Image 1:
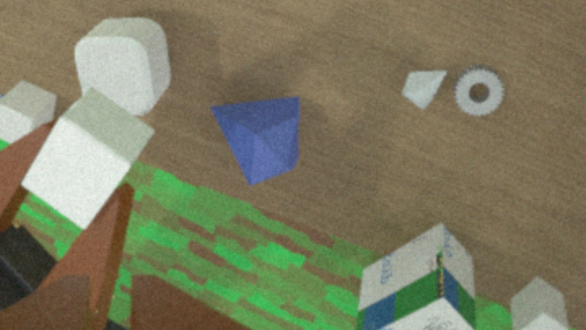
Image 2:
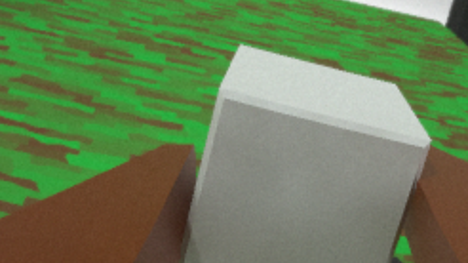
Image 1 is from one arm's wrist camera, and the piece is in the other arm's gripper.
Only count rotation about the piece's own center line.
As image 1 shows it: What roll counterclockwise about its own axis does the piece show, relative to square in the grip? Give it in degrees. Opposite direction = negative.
15
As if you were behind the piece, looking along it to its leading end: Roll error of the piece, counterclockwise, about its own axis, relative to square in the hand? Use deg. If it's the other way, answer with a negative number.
-15
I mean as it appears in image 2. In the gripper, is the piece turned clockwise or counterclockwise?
Clockwise
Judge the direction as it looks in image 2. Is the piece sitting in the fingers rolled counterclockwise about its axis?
No
